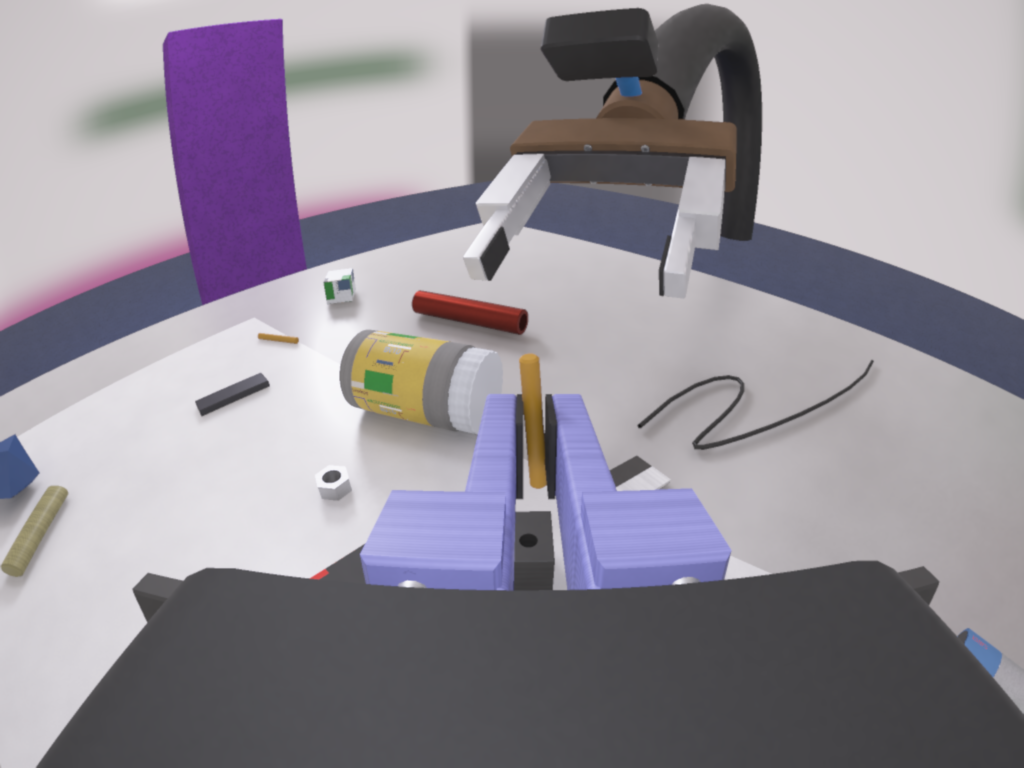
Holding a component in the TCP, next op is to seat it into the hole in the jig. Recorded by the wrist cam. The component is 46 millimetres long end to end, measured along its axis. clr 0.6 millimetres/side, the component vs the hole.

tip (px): (538, 484)
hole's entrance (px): (528, 540)
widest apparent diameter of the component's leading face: 13 px
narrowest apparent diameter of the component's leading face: 8 px
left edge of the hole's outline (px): (519, 540)
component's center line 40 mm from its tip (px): (530, 374)
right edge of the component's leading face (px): (545, 484)
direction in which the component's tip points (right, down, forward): [0.07, 0.87, 0.49]
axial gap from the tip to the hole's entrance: 29 mm
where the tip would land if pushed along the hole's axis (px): (536, 542)

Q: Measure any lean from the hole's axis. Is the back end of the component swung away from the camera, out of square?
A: Yes

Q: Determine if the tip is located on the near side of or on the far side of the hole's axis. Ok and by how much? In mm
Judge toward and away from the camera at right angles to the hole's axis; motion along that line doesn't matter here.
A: near side, 1 mm

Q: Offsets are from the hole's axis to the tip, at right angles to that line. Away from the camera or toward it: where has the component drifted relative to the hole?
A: Toward it

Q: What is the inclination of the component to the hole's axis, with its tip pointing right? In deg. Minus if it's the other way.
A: 4

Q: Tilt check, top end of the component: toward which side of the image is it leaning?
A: Left

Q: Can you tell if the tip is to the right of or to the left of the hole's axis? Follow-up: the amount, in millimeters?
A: right, 3 mm

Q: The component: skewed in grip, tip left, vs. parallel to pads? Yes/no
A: no
